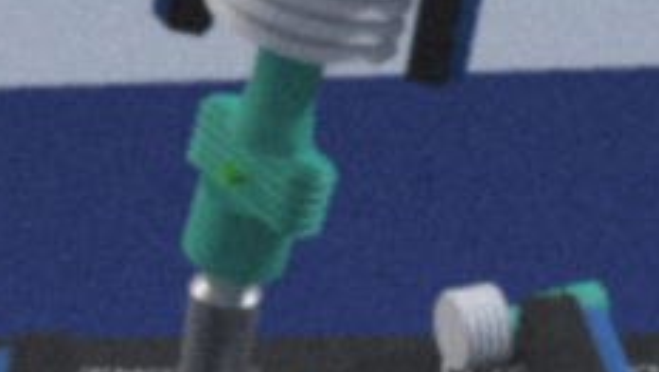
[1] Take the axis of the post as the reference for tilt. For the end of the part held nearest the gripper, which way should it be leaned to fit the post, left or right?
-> left
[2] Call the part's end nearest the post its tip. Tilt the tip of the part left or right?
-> Right
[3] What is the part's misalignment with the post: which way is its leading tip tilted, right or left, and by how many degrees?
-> Left, 7.1 degrees
